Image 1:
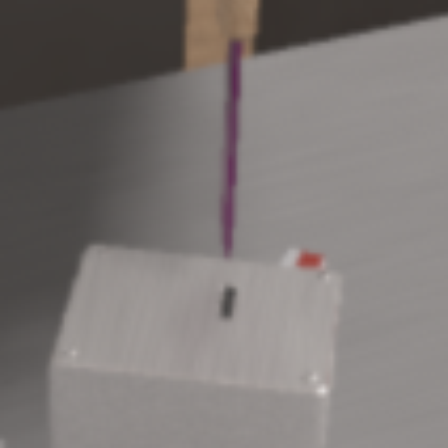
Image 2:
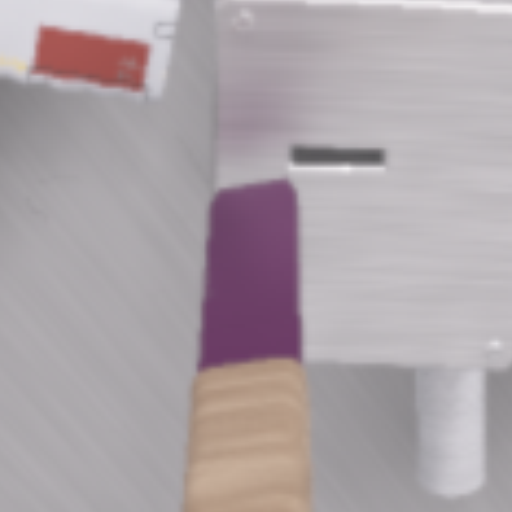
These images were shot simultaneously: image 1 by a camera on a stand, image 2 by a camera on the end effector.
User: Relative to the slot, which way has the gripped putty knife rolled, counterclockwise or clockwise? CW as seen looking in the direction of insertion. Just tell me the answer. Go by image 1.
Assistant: counterclockwise
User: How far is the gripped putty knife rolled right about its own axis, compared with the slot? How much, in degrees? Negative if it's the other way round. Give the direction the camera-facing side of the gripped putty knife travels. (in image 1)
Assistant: 12.2
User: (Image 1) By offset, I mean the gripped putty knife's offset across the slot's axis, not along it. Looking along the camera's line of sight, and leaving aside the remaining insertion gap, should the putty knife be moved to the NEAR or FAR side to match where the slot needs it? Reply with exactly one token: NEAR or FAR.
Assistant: NEAR
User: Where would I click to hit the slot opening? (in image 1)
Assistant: (227, 301)
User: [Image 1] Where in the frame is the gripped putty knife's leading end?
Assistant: (225, 248)
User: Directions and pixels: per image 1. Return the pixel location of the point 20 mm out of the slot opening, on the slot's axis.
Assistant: (231, 245)
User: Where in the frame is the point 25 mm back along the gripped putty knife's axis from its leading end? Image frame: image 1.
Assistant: (228, 178)
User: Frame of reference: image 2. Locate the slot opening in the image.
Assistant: (338, 158)
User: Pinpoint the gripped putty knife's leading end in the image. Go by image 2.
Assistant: (254, 185)
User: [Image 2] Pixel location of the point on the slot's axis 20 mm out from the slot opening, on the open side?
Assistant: (342, 198)
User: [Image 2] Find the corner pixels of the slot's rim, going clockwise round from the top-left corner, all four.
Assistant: (291, 146), (385, 150), (384, 169), (290, 165)
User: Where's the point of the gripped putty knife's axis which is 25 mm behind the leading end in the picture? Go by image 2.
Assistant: (253, 242)
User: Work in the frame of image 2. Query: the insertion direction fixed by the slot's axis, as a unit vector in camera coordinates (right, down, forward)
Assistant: [0.03, -0.65, 0.76]
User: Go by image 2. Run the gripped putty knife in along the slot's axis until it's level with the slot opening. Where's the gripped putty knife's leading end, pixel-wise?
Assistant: (254, 168)
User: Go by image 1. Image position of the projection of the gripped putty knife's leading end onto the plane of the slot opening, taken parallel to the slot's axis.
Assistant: (223, 271)
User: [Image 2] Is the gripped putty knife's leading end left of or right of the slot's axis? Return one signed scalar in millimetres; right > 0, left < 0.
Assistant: -16.6
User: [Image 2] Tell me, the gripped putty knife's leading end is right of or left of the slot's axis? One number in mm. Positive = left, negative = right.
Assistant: 16.6
